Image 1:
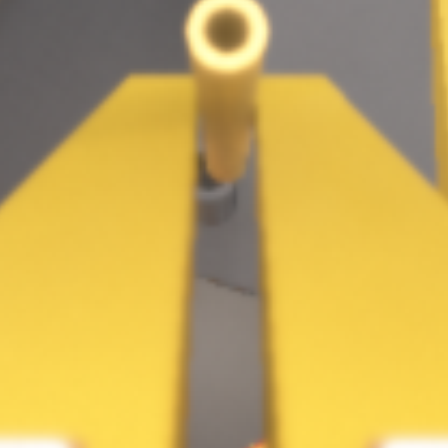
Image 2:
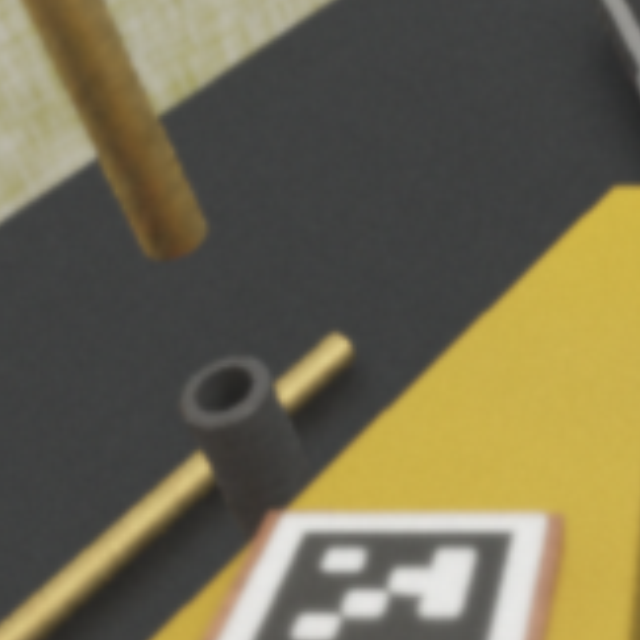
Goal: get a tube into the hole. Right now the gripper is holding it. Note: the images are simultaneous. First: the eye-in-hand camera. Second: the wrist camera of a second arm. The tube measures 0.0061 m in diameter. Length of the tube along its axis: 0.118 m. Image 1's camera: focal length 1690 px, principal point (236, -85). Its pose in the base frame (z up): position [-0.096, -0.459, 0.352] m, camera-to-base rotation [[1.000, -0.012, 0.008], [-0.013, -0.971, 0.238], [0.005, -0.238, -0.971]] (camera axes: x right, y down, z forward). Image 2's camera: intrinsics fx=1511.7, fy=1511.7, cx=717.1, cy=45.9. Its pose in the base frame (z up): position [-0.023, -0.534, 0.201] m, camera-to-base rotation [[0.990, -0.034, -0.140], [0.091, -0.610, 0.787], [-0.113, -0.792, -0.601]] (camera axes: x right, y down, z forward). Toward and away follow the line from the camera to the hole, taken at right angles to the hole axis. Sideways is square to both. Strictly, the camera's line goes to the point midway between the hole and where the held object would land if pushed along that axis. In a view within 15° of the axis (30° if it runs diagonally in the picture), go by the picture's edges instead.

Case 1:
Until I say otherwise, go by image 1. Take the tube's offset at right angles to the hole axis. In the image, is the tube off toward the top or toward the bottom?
Bottom

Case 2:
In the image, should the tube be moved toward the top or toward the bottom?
Top

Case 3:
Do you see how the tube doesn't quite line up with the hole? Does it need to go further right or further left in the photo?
It needs to go further left.

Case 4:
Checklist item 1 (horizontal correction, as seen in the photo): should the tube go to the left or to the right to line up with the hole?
Left

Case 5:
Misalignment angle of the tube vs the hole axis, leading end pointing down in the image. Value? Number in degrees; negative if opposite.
-0.8

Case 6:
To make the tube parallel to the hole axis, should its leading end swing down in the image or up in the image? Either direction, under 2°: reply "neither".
neither
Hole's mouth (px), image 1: (208, 170)
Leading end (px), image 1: (226, 160)
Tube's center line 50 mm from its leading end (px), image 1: (226, 124)
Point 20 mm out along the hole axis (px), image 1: (206, 157)
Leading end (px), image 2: (175, 237)
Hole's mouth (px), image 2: (224, 389)
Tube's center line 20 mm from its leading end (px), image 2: (99, 77)
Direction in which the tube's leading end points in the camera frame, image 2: [0.11, 0.78, 0.61]
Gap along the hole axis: 23 mm
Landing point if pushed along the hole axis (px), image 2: (247, 395)
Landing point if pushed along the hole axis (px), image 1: (226, 175)
